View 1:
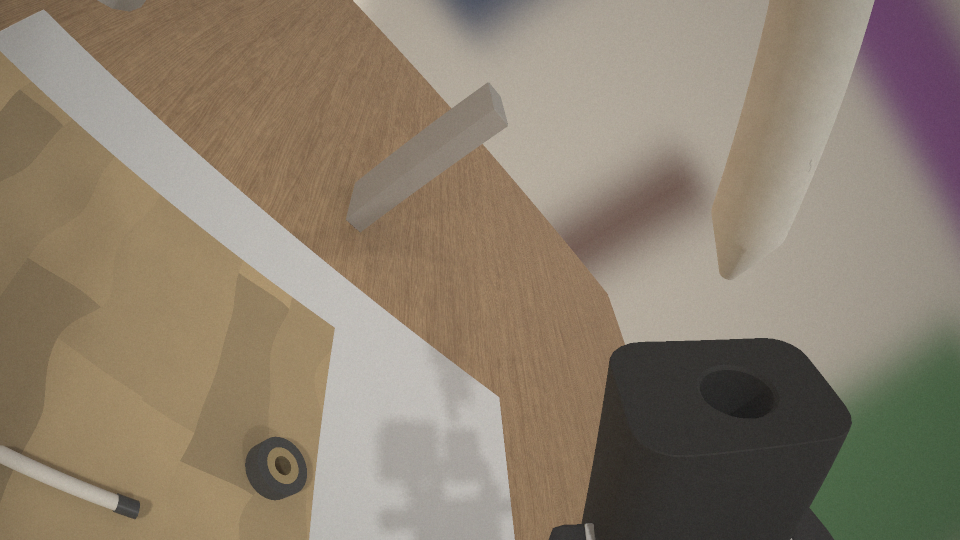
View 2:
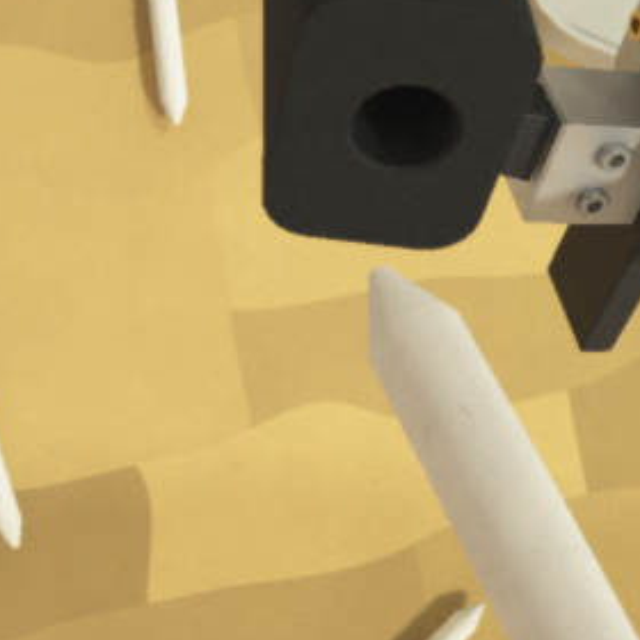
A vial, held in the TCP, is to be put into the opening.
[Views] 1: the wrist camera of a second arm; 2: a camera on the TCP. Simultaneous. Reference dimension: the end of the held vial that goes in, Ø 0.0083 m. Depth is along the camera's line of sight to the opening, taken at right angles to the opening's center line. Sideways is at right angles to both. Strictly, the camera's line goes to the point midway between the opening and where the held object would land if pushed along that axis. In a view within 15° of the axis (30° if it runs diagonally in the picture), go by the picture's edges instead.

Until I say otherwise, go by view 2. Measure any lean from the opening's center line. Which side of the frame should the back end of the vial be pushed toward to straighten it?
Left
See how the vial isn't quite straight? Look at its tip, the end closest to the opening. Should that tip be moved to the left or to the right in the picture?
Right
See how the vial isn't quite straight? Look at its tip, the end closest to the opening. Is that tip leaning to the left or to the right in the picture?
Left
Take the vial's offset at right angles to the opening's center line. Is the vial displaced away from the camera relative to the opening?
Yes
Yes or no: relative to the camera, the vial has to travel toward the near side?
Yes
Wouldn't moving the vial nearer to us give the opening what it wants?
Yes
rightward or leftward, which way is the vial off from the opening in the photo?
leftward
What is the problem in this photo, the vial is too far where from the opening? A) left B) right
A
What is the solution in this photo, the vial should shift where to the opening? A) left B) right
B
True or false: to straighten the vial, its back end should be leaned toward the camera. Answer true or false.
true
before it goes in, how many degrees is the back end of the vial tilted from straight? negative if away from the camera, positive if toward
-6°
